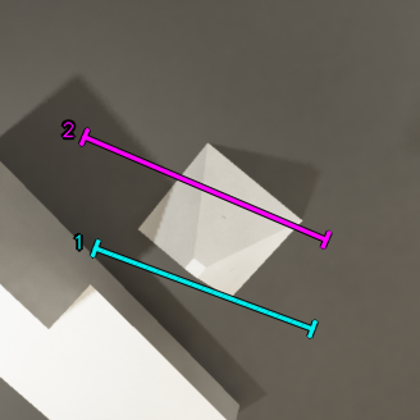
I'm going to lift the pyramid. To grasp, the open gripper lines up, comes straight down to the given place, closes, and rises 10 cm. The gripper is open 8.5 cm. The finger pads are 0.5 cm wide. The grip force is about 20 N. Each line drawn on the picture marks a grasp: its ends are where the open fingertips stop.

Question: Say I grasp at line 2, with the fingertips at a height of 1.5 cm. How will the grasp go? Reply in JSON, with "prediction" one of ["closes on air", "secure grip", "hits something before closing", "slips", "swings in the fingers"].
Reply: {"prediction": "slips"}
